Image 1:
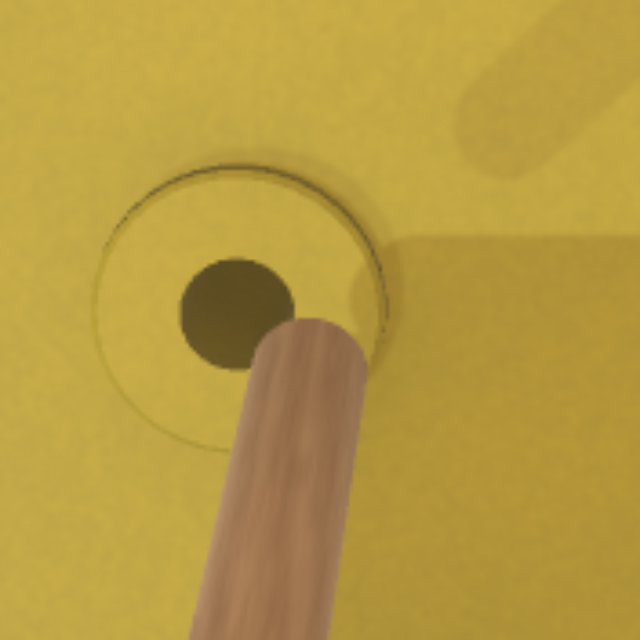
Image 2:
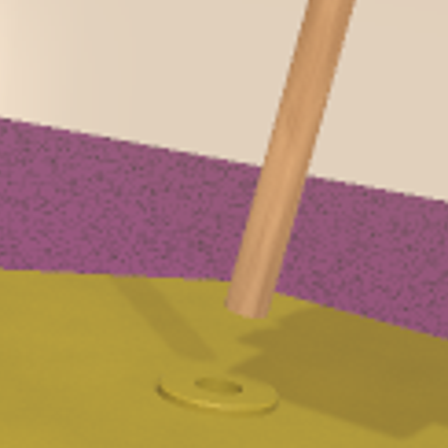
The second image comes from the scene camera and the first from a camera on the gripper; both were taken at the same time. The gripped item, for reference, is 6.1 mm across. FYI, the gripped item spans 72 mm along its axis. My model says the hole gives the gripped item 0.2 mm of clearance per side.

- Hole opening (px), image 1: [237, 314]
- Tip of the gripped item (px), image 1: [309, 371]
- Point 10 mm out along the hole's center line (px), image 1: [219, 370]
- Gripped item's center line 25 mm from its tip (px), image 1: [266, 599]
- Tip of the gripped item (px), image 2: [246, 309]
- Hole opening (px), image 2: [219, 386]
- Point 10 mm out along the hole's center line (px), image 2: [231, 314]
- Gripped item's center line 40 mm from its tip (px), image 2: [323, 31]
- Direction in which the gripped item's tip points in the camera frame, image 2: [-0.28, 0.95, 0.16]
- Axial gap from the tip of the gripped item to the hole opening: 9.9 mm
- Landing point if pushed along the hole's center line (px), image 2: [234, 378]
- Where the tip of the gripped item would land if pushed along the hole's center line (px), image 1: [321, 316]
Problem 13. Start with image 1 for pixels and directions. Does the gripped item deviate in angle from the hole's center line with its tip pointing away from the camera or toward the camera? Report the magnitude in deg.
Toward, 6°
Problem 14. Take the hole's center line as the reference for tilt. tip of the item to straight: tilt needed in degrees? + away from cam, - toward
+6°
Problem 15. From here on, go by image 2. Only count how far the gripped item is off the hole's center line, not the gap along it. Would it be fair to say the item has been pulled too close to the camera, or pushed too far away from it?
pushed
